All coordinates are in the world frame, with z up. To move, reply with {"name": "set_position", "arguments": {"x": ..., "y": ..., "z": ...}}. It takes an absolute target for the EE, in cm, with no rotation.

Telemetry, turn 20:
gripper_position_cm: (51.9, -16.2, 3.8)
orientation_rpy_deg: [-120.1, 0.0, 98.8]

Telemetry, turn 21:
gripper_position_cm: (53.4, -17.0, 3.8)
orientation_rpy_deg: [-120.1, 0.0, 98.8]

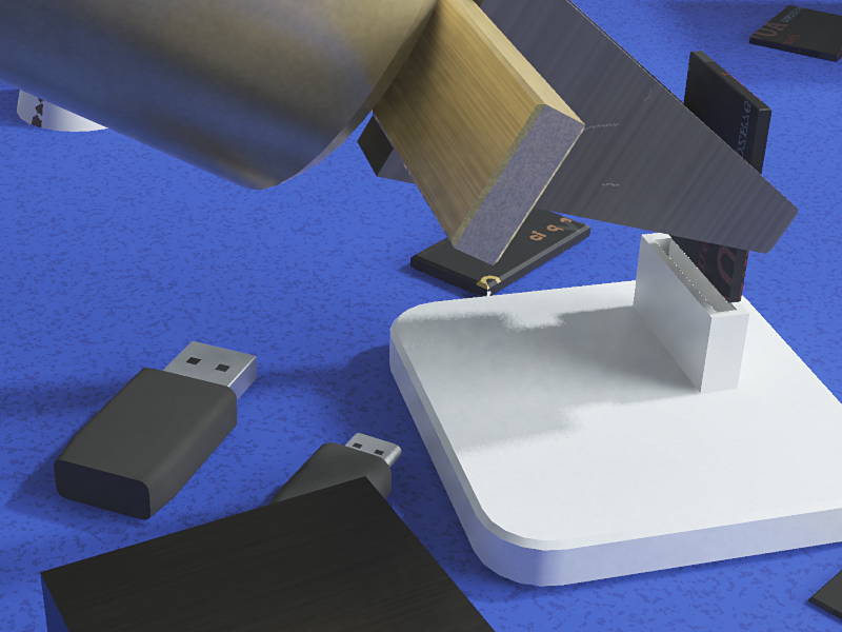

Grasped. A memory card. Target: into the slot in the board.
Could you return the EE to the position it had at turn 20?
{"name": "set_position", "arguments": {"x": 51.9, "y": -16.2, "z": 3.8}}
